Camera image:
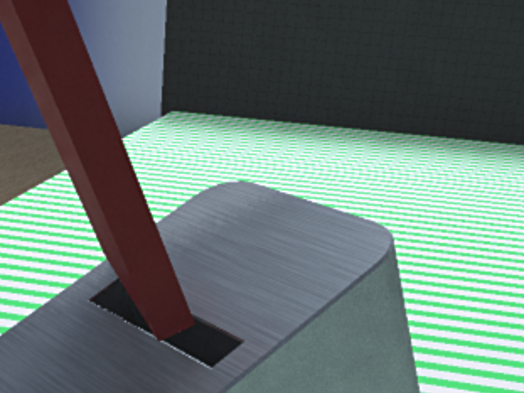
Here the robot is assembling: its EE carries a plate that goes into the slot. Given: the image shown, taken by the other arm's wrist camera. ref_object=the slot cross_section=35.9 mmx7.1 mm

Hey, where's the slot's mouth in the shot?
(161, 319)
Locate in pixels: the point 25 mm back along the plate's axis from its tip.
(95, 166)
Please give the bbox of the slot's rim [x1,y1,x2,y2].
[90, 278, 242, 366]
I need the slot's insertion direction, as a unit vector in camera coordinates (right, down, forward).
[0.30, 0.71, 0.64]
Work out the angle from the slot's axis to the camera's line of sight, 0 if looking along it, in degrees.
55.1
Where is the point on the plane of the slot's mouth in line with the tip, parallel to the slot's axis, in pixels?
(151, 300)
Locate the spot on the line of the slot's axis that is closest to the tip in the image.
(156, 306)
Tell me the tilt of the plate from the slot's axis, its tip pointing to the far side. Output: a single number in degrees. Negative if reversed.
-2.0
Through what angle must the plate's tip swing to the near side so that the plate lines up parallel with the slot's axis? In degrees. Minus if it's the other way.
-2.0
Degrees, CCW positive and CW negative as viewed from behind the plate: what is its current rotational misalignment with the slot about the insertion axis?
-19.7°
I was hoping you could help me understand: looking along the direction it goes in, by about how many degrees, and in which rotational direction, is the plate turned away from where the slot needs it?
19.7° clockwise
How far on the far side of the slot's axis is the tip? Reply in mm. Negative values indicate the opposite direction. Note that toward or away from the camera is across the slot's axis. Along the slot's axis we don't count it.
6.7
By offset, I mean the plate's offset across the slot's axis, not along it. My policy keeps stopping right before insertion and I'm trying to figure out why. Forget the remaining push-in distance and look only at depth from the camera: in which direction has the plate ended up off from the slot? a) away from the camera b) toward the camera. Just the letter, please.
a
